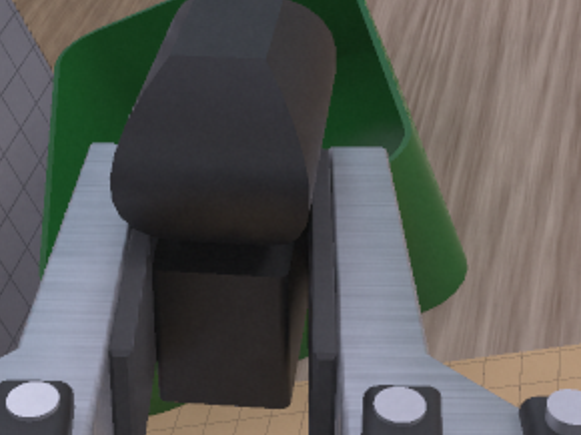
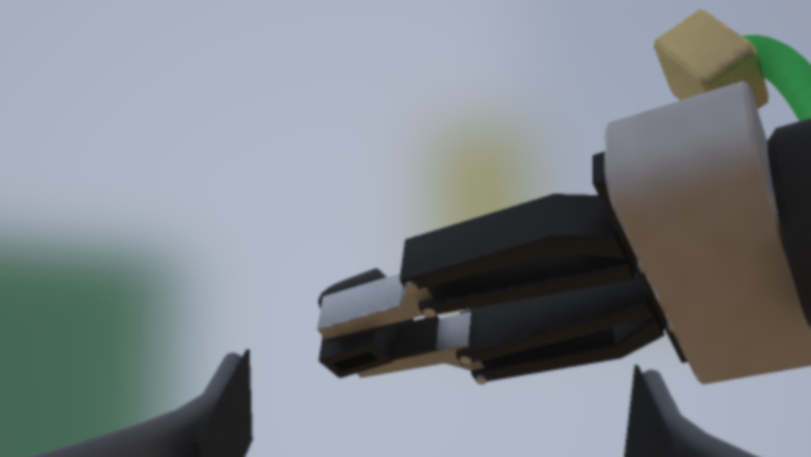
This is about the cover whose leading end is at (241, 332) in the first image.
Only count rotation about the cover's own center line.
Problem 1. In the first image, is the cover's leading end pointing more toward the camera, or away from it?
Away
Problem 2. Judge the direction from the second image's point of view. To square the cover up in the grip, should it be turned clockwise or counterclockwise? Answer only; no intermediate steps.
Clockwise
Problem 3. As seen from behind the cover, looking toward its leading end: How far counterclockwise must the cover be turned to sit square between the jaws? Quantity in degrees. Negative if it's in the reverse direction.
6
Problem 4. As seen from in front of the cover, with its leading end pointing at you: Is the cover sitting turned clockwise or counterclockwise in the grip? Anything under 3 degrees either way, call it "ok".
Counterclockwise
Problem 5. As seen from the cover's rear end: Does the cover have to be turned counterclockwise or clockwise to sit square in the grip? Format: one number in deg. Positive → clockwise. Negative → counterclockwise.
-6
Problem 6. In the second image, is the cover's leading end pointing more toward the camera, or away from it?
Toward
